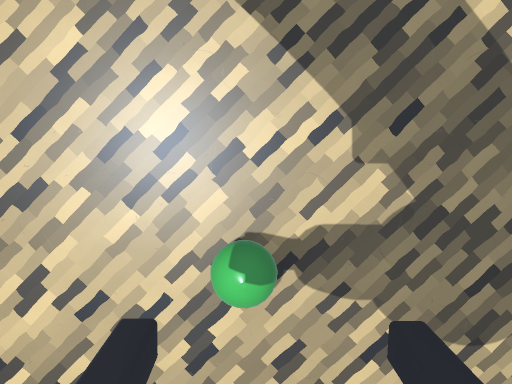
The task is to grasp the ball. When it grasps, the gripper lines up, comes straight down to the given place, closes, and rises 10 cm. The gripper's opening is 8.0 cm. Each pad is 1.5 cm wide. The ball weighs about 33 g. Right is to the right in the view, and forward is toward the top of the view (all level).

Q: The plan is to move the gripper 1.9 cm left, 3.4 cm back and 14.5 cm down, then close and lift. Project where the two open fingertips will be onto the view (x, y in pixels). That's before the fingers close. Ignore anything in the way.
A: (175, 287) and (289, 288)

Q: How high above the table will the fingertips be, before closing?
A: 2.8 cm

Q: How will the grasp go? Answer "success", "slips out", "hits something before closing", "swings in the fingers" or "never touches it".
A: success

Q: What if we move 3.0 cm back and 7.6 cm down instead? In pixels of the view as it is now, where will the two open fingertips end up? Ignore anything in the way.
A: (189, 324) and (338, 325)

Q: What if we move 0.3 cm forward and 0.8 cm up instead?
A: (152, 342) and (396, 344)

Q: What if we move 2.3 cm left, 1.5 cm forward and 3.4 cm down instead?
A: (119, 267) and (309, 269)

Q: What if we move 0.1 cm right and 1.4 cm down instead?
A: (169, 321) and (378, 323)

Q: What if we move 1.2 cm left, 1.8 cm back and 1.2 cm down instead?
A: (133, 370) and (343, 372)

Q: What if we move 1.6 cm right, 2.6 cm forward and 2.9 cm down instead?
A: (210, 244) and (405, 247)

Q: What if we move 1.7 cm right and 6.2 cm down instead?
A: (219, 278) and (380, 280)

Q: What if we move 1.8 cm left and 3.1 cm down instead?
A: (129, 304) and (320, 306)
